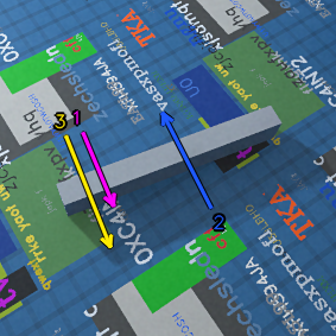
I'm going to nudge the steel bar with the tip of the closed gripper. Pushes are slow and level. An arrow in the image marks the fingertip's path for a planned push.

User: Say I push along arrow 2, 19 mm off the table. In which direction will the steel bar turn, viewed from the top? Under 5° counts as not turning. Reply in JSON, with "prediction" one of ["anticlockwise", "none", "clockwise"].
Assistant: {"prediction": "anticlockwise"}

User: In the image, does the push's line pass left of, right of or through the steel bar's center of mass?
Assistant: Right of it

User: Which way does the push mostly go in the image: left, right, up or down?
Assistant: up
